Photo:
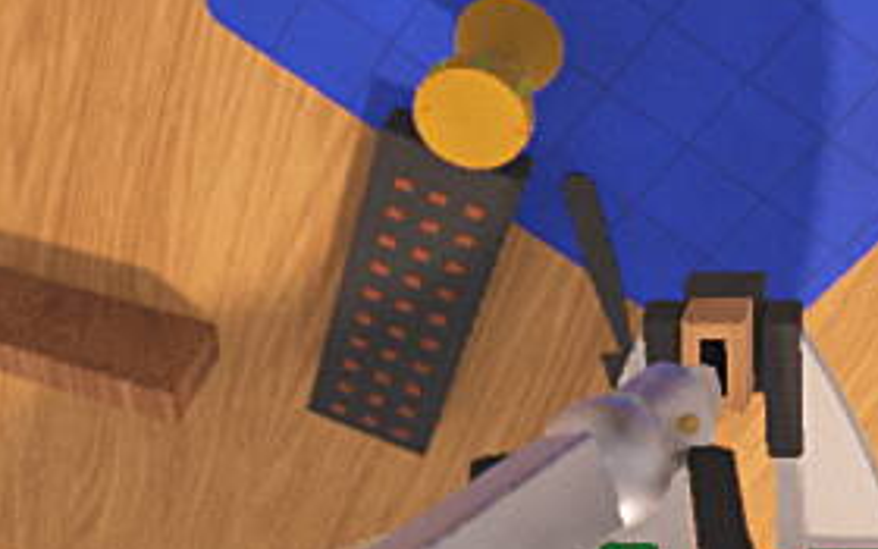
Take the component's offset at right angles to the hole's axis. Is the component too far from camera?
No

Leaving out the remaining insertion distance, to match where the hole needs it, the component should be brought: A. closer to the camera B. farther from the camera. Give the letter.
B

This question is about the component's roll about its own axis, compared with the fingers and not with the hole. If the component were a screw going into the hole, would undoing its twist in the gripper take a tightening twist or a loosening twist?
It would take a tightening twist of 21 degrees.

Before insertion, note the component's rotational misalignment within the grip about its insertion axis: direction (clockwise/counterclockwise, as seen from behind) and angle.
Counterclockwise, 21°

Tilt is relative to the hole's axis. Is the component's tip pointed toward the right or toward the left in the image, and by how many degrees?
Toward the right, 19°

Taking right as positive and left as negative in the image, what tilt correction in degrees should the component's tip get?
-19°

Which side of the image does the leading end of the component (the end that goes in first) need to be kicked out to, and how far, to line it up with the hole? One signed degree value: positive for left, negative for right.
19°

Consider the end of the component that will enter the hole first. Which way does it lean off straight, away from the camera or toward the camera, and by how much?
Toward the camera, 12°

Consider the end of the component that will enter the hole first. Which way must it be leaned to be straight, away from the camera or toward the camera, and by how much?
Away from the camera, 12°

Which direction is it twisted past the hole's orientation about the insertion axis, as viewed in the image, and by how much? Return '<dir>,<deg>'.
counterclockwise,19
